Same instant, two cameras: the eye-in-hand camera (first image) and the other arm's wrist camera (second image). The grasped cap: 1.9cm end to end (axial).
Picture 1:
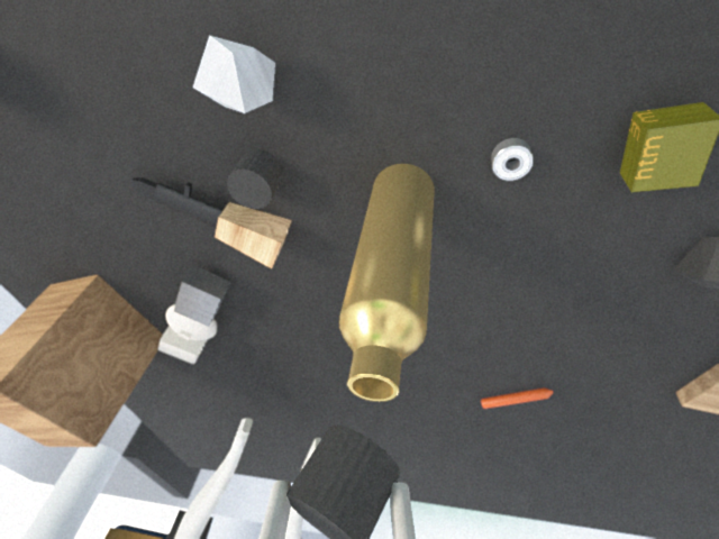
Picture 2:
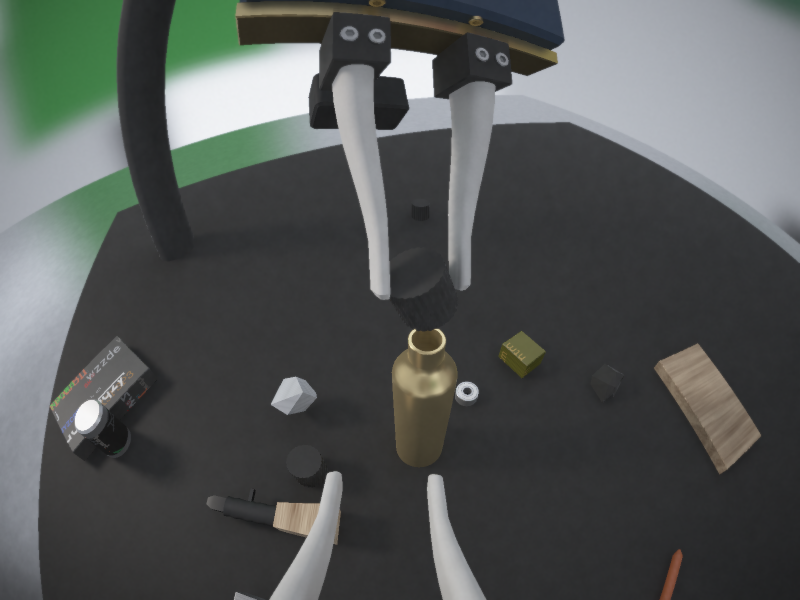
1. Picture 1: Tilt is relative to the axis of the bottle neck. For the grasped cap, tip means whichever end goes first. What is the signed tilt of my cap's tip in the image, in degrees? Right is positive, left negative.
21°
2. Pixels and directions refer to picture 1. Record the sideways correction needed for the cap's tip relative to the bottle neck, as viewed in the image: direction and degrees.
Left, 21°
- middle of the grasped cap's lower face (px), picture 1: (362, 451)
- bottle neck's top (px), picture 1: (372, 388)
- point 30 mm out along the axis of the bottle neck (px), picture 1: (355, 499)
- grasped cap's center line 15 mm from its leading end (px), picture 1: (332, 507)
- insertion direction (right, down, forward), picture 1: [0.16, -0.69, 0.71]
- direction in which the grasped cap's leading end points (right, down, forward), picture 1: [0.50, -0.61, 0.61]
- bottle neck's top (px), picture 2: (427, 339)
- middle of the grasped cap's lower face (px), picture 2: (428, 305)
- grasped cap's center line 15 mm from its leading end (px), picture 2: (416, 279)
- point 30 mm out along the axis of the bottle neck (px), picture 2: (430, 282)
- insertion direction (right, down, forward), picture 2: [0.01, 0.73, 0.68]
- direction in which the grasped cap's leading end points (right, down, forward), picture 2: [0.34, 0.59, 0.73]
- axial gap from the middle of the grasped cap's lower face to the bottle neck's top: 18.6 mm
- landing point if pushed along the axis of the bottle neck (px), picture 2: (426, 339)
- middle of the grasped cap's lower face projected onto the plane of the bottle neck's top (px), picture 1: (372, 388)
